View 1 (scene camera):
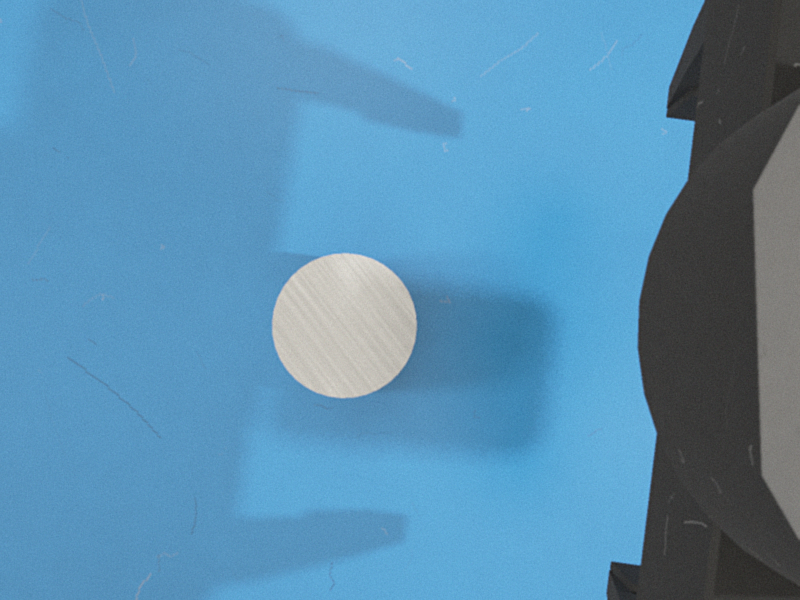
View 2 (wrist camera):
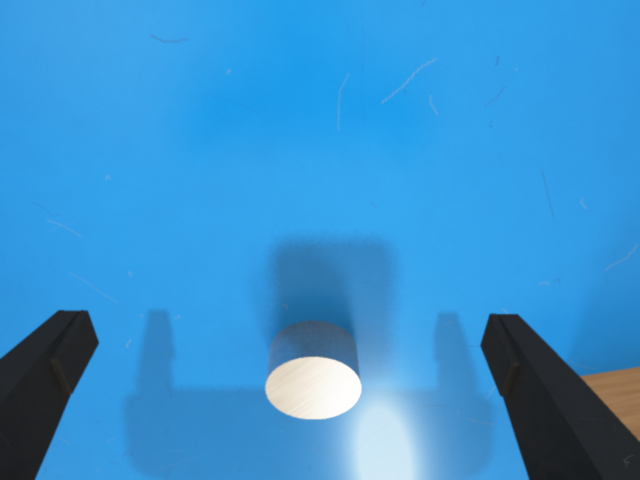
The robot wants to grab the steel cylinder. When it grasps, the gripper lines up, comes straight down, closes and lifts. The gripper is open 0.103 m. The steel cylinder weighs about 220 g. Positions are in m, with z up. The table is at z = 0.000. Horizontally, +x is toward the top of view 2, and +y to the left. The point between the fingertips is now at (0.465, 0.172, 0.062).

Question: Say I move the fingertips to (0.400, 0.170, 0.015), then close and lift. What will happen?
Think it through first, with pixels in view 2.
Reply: Open fingertips: (185, 359) and (426, 360)
Their height above the table: 0.015 m
Way in: clear.
The fingers overlap it by 0.006 m from their tips.
Width at the pads: 0.038 m
Once gripped, the pads press on it about 20° from head-on.
Weight: about 220 g
Center of mass: (313, 370), 0.011 m horizontally from the middle of where it's gripped
The pads can hold that.
Answer: It's held firmly, and lifts cleanly.
